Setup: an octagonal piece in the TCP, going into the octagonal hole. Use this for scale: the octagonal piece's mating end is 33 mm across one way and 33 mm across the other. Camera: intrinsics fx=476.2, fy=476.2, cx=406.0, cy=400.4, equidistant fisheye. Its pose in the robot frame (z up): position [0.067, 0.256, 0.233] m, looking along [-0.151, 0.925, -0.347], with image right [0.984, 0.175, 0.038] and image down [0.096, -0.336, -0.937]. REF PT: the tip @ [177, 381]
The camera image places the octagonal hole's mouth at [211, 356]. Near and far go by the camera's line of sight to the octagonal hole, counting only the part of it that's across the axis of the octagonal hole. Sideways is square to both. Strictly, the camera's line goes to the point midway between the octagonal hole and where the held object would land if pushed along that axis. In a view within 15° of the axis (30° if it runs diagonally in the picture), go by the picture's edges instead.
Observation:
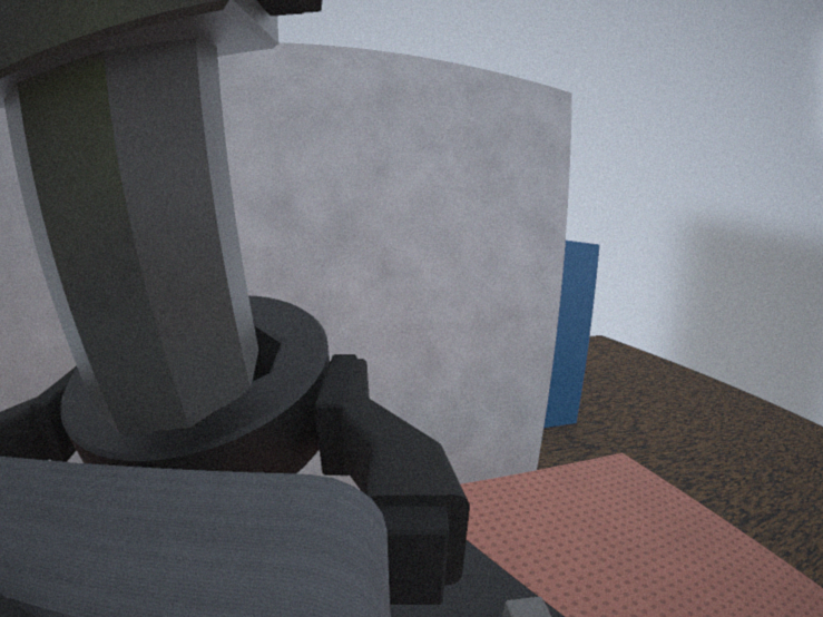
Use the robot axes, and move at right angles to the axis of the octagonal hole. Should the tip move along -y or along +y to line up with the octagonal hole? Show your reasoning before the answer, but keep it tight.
Move right ≈ 9.0 mm, along [0.77, 0.61, 0.18]
Move to the far side ≈ 21.3 mm, along [-0.64, 0.73, 0.24]
y: 9.0 × 0.61 + 21.3 × 0.73 = 21.0 mm
=> +y
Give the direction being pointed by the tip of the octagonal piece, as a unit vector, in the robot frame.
[-0.01, 0.29, -0.96]
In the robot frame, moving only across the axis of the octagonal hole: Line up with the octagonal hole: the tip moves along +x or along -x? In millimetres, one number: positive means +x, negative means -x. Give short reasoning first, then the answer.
Move right ≈ 9.0 mm, along [0.77, 0.61, 0.18]
Move to the far side ≈ 21.3 mm, along [-0.64, 0.73, 0.24]
x: 9.0 × 0.77 + 21.3 × -0.64 = -6.7 mm
=> -6.7
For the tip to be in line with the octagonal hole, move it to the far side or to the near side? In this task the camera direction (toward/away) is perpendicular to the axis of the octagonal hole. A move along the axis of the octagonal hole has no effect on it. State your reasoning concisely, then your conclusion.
Tip at [177, 381], octagonal hole at [211, 356]
Gap along the axis ≈ 8.9 mm
Pushed straight in, it lands at [188, 416]
Its miss has a component of 49.7 px to the near side
Scale that way ≈ 2.33 px/mm
Offset = 49.7 / 2.33 = 21.3 mm
=> Far side
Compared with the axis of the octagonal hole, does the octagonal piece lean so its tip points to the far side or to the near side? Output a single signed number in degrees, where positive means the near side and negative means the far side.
+1
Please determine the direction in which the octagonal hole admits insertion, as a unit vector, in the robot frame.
[-0.02, 0.30, -0.95]
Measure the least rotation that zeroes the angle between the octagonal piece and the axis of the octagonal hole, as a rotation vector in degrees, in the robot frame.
[1, 1, 0]
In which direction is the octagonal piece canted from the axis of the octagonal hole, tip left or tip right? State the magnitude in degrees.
0 degrees
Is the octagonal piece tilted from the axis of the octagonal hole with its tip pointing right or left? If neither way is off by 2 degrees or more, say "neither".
neither
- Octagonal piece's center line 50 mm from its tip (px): [116, 124]
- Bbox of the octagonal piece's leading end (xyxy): [105, 340, 252, 433]
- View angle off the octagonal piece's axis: 60 degrees
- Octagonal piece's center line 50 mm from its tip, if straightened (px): [116, 124]
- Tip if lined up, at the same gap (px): [203, 325]
